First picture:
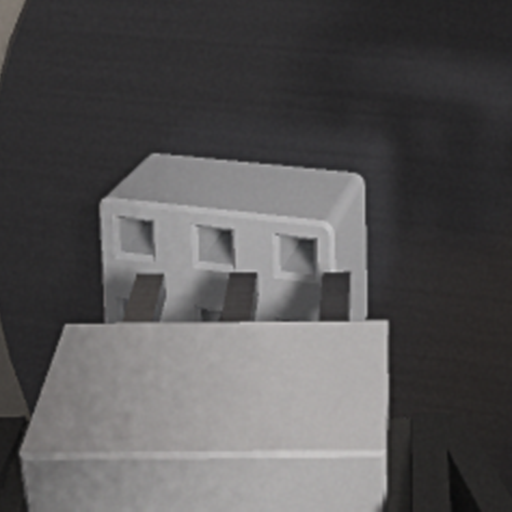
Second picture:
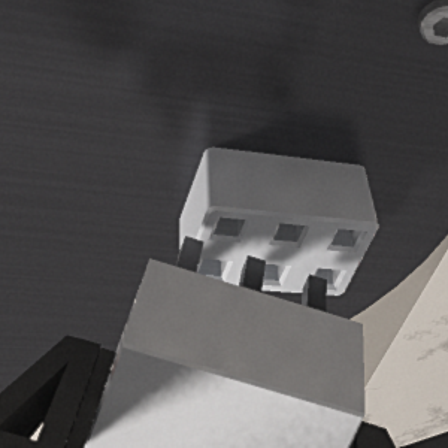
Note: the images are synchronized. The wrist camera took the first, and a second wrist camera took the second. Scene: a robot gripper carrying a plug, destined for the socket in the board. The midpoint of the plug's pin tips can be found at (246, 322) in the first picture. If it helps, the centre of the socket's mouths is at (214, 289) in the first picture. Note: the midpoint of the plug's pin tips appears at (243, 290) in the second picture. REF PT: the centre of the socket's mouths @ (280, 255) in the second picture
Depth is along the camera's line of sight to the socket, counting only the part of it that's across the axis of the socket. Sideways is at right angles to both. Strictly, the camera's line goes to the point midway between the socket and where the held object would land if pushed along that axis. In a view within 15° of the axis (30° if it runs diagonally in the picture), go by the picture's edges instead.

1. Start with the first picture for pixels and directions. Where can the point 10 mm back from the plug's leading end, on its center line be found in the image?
(231, 415)
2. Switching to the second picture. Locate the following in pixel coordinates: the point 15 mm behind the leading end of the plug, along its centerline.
(227, 390)
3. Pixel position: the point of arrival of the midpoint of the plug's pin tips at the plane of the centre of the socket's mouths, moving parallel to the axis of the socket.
(240, 255)
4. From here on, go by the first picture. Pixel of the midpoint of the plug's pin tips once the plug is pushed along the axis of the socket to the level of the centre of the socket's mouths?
(267, 290)
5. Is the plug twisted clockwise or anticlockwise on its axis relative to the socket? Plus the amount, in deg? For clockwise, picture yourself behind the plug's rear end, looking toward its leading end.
1.9° clockwise
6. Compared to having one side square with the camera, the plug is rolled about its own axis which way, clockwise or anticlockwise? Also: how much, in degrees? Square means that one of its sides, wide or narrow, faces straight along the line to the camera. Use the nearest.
10.4° anticlockwise
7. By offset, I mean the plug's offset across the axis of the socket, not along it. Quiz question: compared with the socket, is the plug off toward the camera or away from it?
Toward it
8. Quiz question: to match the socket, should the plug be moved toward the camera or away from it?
Away from it
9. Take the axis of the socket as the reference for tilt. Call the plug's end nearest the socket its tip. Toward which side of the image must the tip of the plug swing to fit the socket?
Right
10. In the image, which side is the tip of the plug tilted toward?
Left
